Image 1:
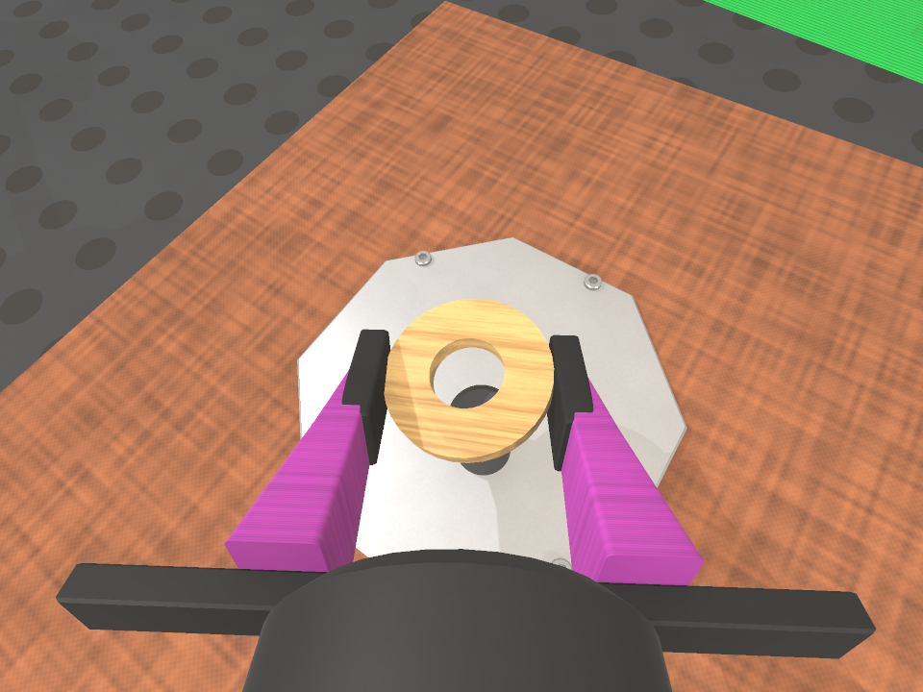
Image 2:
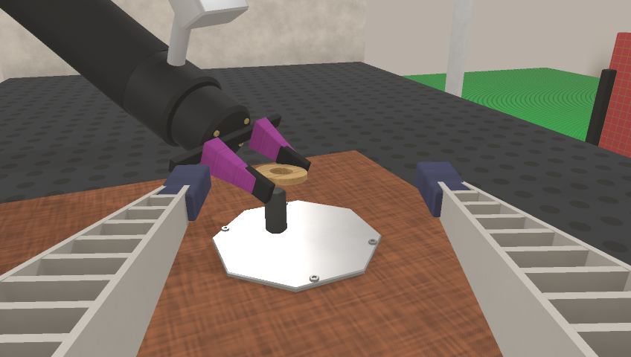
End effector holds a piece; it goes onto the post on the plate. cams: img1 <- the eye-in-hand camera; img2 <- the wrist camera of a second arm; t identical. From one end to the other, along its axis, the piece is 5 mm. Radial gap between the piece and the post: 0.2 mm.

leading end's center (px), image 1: [469, 380]
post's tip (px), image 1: [481, 413]
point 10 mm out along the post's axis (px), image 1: [480, 399]
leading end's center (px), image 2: [280, 177]
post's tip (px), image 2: [274, 190]
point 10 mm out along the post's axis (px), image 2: [274, 178]
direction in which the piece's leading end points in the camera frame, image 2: [-0.06, 0.95, 0.30]
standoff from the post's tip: 10.9 mm
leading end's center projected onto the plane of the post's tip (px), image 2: [281, 190]
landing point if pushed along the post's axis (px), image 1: [471, 396]
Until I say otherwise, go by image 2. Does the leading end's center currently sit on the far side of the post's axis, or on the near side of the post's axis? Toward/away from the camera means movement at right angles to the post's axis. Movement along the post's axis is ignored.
near side
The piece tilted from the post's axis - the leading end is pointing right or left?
left
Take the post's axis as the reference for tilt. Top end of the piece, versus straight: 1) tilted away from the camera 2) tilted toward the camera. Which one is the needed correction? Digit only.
2
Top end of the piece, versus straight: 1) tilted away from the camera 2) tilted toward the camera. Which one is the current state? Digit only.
1
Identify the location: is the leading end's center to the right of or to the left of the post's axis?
right
